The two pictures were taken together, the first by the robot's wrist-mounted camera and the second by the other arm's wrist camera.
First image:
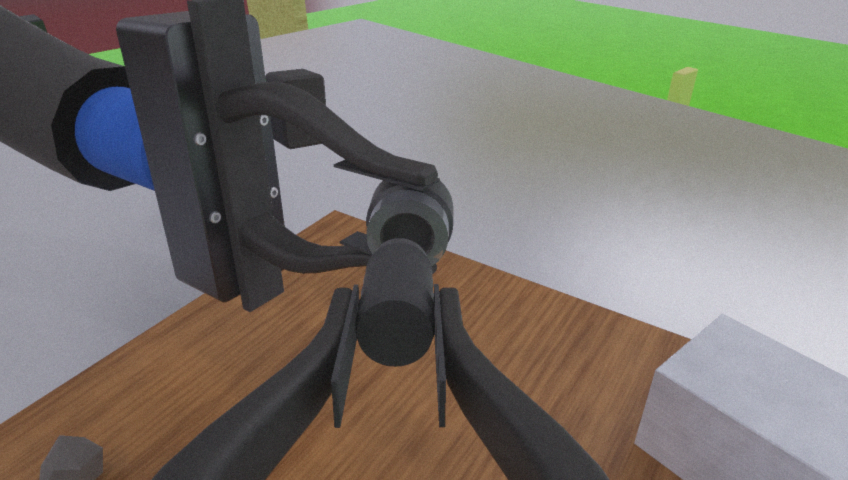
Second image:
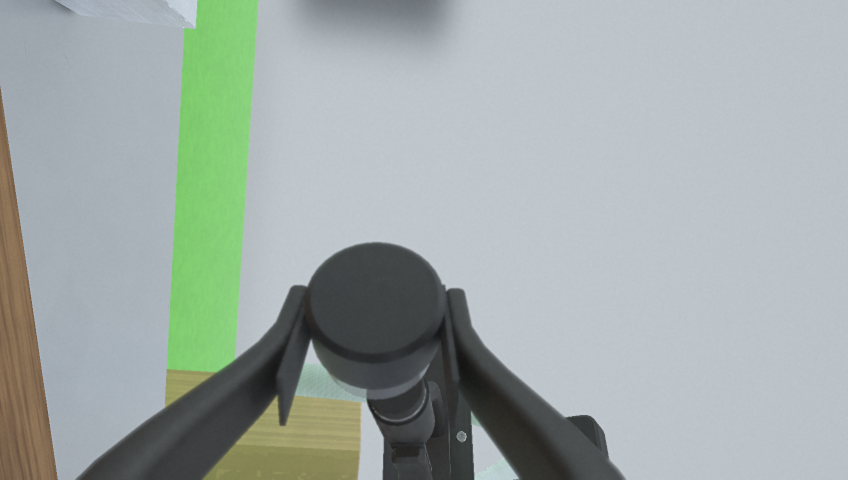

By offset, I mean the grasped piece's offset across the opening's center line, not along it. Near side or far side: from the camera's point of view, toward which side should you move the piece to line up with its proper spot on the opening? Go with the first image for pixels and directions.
Far side
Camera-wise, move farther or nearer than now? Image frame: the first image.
Farther
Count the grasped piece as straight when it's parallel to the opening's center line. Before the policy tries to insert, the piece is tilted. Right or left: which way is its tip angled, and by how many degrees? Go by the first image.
Left, 2 degrees
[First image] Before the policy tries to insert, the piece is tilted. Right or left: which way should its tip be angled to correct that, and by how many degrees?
Right, 2 degrees
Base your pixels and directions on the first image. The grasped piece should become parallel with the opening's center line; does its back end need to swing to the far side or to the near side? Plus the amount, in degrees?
7° to the far side
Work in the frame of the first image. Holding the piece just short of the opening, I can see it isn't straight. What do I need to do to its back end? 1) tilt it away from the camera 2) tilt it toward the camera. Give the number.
1
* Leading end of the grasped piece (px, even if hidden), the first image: (399, 263)
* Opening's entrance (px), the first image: (407, 237)
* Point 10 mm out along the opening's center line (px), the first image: (404, 252)
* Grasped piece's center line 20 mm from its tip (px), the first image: (397, 296)
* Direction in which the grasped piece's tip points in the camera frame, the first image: [0.00, -0.36, 0.93]
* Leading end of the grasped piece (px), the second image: (395, 386)
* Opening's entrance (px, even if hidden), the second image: (377, 346)
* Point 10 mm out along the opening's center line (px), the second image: (378, 363)
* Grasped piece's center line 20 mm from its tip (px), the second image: (402, 407)
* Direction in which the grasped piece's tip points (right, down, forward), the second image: [-0.08, -0.55, -0.83]
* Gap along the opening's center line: 24.3 mm
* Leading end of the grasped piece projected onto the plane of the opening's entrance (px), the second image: (395, 346)
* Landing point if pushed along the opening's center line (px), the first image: (406, 225)
